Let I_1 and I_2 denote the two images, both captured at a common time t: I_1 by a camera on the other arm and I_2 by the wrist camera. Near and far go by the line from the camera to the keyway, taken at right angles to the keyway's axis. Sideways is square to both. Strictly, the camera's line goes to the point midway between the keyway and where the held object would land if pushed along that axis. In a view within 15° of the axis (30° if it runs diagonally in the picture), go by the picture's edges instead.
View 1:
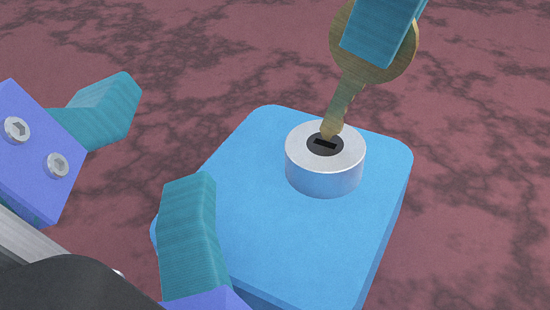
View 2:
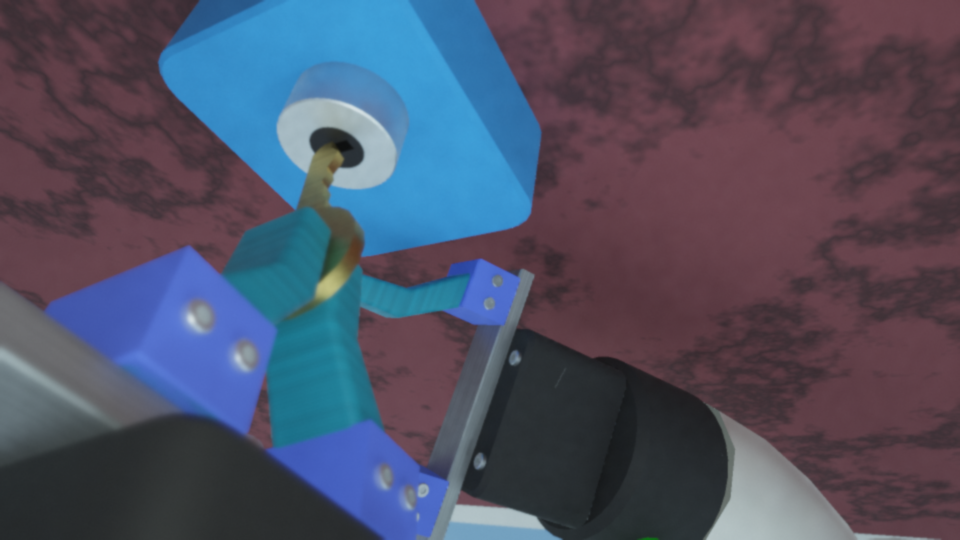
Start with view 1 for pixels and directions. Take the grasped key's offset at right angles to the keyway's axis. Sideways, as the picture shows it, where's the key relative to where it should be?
Too far right
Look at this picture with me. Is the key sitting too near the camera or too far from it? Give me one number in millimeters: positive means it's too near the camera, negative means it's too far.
-1.6 mm
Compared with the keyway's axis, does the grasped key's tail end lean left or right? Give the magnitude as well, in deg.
16° right
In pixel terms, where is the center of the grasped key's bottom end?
[327, 138]
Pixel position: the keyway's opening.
[325, 143]
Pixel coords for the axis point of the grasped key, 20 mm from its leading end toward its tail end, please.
[346, 95]
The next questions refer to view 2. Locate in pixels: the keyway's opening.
[337, 148]
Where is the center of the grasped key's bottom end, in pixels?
[331, 147]
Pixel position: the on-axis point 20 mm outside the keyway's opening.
[312, 209]
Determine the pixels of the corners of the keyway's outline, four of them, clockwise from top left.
[319, 147], [346, 139], [354, 148], [327, 156]
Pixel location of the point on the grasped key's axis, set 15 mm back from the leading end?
[321, 182]
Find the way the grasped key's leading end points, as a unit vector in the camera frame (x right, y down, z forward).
[-0.03, -0.69, 0.73]
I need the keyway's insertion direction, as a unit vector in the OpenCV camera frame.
[0.15, -0.81, 0.56]
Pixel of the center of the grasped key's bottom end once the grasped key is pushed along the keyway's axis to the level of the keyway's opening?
[332, 143]
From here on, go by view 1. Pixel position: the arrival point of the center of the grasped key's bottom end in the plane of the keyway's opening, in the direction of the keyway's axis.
[326, 141]
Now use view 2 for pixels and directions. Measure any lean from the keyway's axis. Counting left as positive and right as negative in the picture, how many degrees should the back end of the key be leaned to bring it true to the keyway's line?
4°
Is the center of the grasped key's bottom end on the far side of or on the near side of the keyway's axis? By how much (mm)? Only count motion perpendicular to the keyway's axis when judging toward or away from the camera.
1.1 mm to the near side
